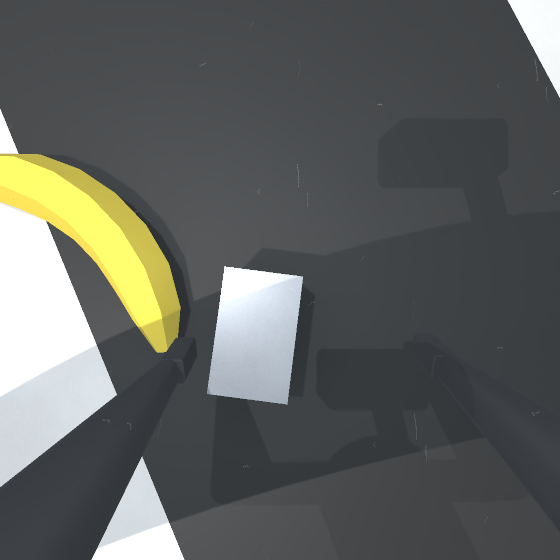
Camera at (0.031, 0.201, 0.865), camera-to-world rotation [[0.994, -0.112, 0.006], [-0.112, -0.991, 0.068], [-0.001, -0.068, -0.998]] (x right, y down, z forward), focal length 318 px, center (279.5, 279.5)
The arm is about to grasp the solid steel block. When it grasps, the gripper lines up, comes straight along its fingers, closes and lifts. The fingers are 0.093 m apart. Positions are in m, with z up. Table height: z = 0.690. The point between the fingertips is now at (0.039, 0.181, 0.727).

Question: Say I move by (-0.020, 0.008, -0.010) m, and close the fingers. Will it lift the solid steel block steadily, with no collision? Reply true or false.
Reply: true

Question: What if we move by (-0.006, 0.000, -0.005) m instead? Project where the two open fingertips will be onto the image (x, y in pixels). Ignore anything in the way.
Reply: (186, 347) and (393, 343)

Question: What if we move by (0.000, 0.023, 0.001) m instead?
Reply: (190, 293) and (405, 289)

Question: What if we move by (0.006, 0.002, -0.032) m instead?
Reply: (222, 334) and (397, 331)

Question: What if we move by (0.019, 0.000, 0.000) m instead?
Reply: (239, 342) and (454, 338)

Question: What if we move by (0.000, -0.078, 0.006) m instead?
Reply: (211, 547) and (446, 543)

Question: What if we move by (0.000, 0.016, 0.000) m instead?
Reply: (193, 310) and (406, 307)
